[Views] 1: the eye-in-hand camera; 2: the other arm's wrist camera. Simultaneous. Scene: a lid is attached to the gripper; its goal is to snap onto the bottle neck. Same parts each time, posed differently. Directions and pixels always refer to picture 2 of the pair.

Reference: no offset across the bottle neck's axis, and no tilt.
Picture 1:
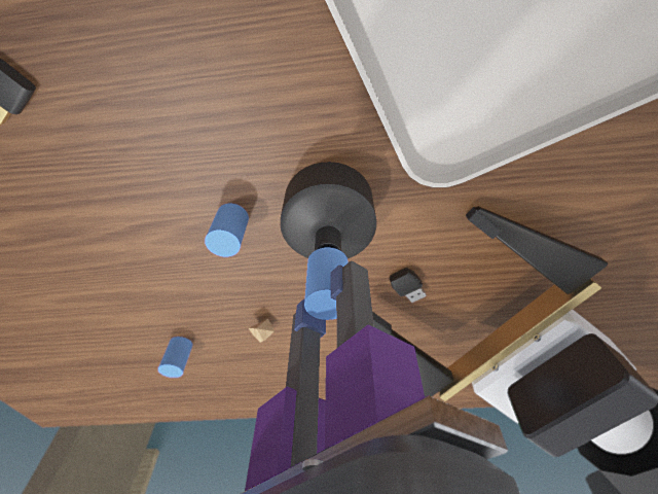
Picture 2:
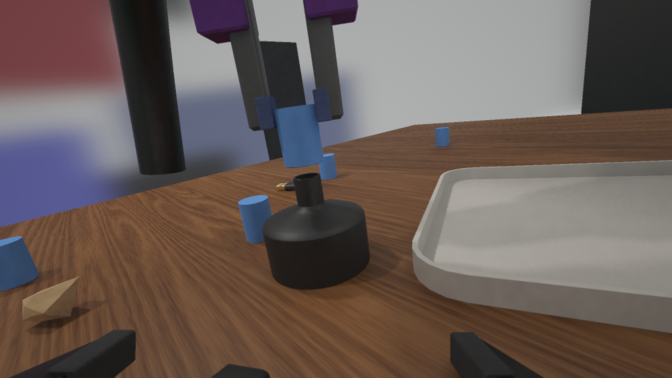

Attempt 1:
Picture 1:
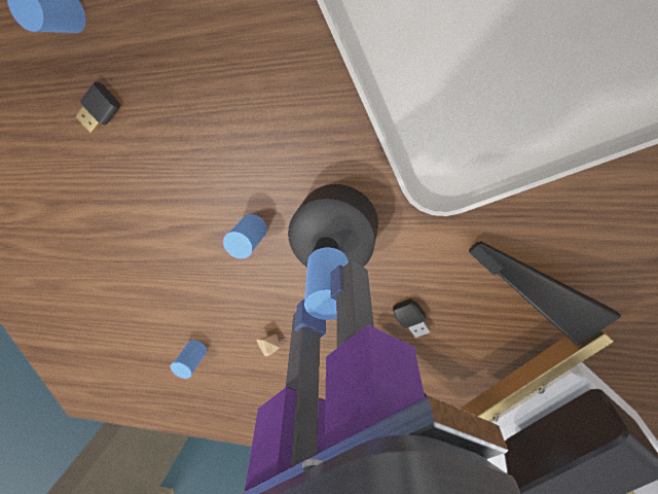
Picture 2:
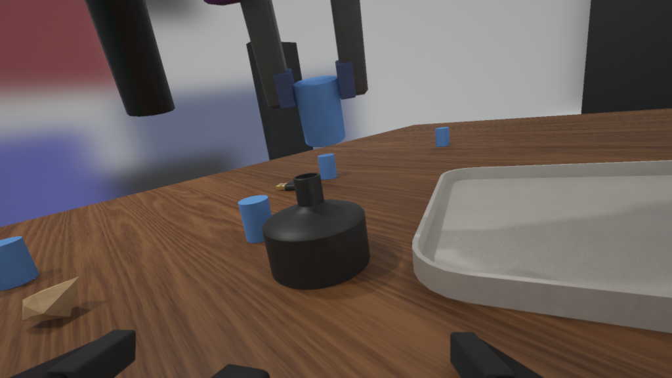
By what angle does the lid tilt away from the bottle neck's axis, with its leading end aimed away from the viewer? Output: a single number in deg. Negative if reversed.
15.0
